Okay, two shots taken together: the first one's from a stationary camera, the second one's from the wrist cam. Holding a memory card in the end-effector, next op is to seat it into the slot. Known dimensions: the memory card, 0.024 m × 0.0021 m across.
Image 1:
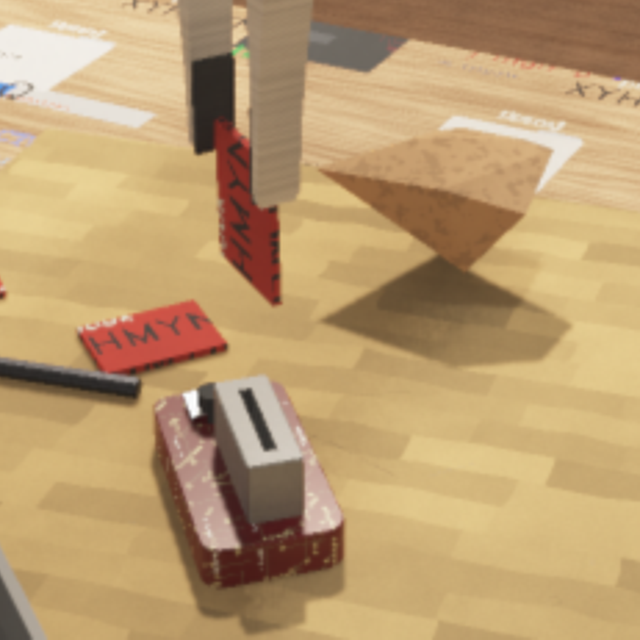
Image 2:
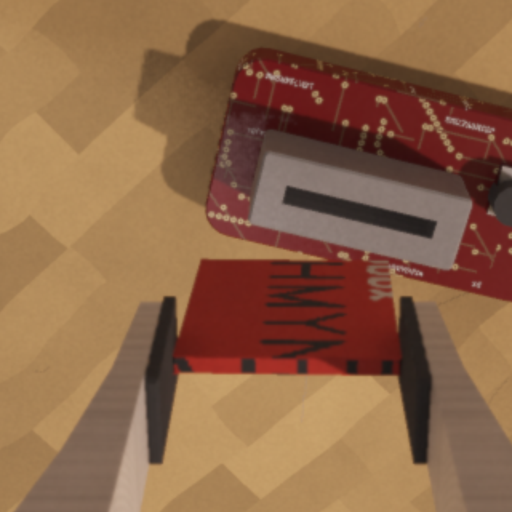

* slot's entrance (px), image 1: [257, 419]
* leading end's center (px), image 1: [250, 279]
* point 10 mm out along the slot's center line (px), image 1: [256, 378]
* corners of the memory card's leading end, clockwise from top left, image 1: [220, 255], [228, 252], [281, 305], [272, 308]
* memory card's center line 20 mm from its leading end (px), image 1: [247, 193]
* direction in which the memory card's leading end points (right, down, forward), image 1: [0.01, 0.94, 0.33]
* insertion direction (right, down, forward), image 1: [0.00, 0.96, 0.29]
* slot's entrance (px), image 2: [360, 212]
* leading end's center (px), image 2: [294, 266]
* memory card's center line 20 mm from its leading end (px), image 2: [290, 324]
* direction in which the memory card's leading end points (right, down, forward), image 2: [0.03, -0.40, 0.92]
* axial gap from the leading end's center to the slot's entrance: 40.9 mm
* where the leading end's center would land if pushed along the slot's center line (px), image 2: [292, 175]
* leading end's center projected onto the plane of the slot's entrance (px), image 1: [254, 452]
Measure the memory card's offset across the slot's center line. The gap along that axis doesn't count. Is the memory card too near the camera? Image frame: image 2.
Yes
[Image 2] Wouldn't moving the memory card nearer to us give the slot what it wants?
No
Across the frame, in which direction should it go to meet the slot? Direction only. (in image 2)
right
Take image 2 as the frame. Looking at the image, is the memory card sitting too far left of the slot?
Yes
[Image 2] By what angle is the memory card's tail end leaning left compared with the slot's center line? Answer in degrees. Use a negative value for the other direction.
1.6
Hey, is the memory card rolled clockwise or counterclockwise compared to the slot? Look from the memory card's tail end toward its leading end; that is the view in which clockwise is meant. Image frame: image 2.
counterclockwise
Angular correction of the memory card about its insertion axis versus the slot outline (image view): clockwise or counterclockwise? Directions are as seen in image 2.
clockwise
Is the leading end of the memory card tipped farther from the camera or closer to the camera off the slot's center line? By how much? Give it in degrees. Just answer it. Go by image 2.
1.8° farther
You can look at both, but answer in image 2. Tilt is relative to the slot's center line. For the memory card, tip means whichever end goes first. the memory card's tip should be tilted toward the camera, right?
yes
